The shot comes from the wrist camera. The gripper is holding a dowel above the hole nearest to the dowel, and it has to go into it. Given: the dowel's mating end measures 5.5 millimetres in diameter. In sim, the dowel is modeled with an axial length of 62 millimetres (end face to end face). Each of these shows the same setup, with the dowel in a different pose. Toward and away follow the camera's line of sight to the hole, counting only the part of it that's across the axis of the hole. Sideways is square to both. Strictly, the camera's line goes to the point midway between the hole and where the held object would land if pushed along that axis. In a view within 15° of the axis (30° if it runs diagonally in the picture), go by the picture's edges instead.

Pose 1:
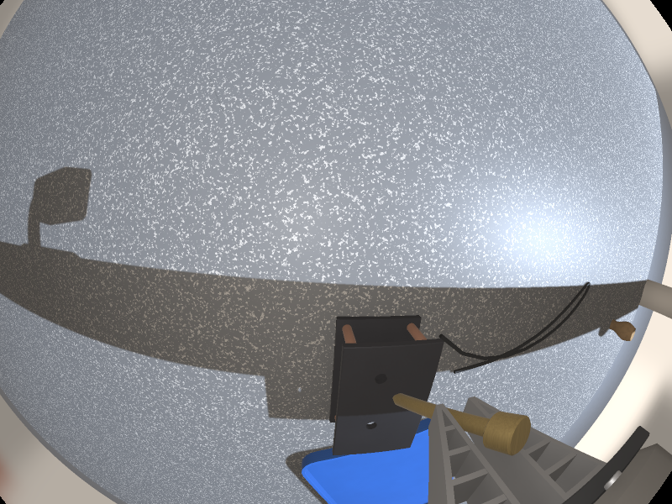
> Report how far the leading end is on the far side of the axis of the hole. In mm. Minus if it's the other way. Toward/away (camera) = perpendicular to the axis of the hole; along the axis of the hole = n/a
3.8

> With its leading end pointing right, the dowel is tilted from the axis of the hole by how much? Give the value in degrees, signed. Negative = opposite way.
-23

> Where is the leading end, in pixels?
(395, 397)

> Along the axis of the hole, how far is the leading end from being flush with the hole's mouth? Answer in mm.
11.4 mm

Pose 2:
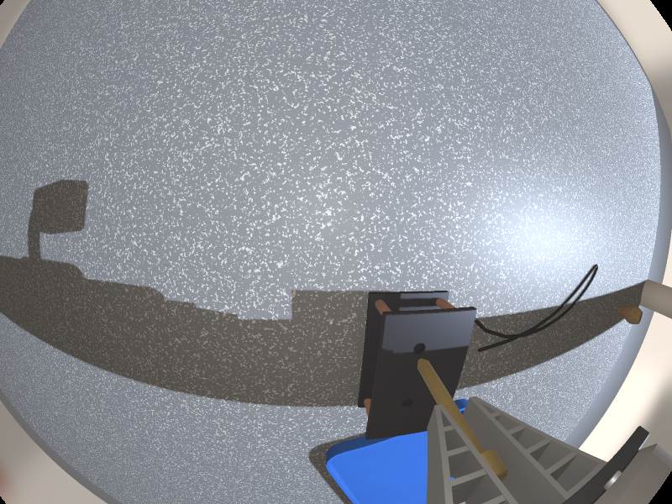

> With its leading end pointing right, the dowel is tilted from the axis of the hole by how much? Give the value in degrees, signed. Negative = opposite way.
3

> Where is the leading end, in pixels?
(420, 360)

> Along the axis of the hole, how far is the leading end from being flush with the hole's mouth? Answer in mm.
8.7 mm

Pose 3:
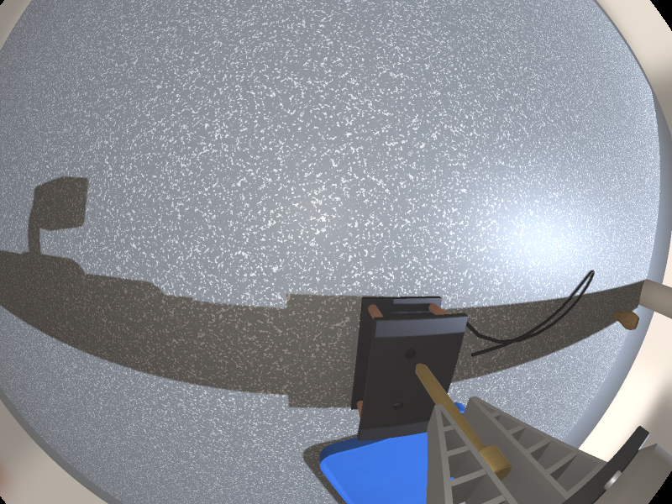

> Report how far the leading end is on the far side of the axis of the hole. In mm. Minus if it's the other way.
0.0

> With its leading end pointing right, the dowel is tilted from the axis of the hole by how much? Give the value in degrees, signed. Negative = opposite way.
0

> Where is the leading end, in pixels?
(418, 365)

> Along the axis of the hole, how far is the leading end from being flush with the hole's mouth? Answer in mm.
10.7 mm

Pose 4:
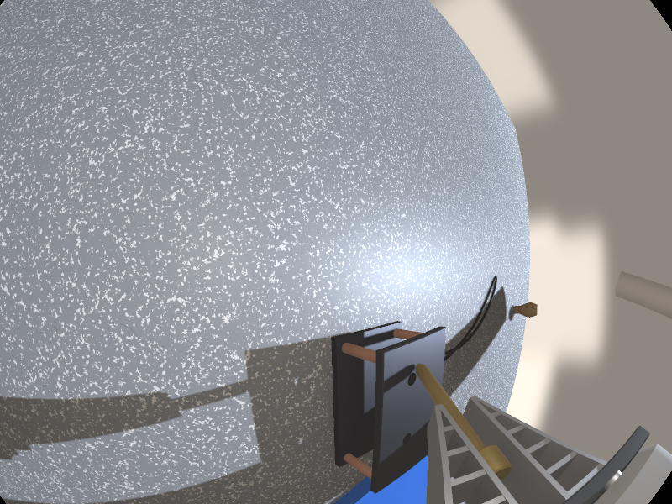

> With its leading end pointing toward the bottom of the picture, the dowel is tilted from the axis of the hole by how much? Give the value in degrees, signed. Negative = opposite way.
-26

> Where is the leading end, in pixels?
(418, 365)

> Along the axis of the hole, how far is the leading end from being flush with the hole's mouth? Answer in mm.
1.1 mm

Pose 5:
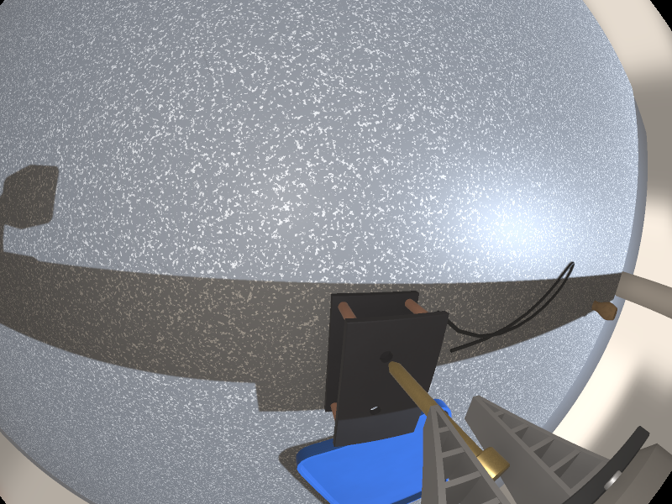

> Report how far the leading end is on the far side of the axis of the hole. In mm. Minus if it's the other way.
0.1

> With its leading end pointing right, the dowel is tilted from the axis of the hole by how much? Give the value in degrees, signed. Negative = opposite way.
-5

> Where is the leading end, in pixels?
(391, 363)

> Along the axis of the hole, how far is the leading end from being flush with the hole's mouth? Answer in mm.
5.2 mm

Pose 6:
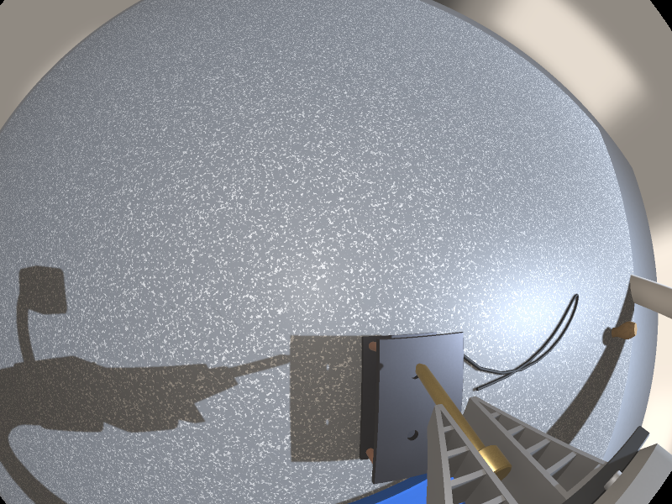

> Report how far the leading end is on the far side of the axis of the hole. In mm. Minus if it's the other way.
-5.7

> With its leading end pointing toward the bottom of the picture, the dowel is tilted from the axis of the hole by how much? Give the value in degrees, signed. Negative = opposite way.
-24

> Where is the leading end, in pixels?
(418, 365)

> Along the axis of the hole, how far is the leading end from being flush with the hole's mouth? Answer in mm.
10.9 mm

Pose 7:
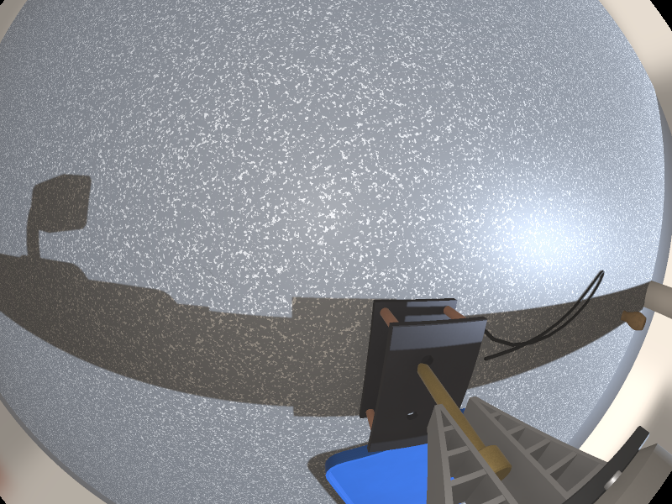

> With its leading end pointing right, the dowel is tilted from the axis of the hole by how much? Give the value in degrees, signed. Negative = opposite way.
1

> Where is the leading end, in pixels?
(420, 365)

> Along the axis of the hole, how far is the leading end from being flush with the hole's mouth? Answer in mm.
0.2 mm

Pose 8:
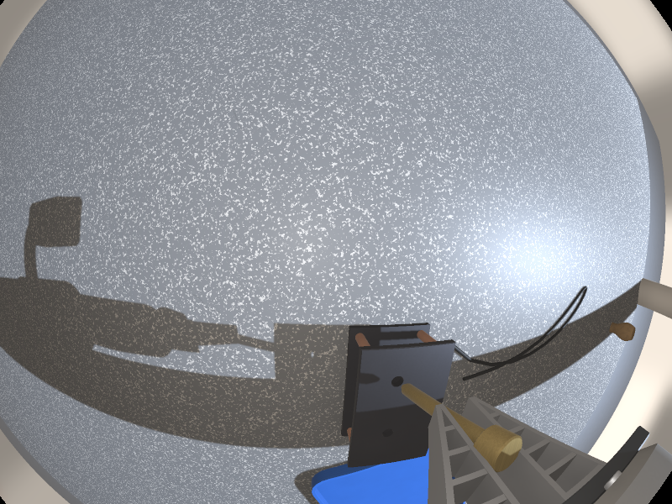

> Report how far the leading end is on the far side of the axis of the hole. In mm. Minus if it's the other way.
-1.7

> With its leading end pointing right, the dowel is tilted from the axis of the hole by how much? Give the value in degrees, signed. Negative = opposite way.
-11

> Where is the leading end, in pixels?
(403, 386)

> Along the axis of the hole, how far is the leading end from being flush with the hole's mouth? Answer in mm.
8.1 mm
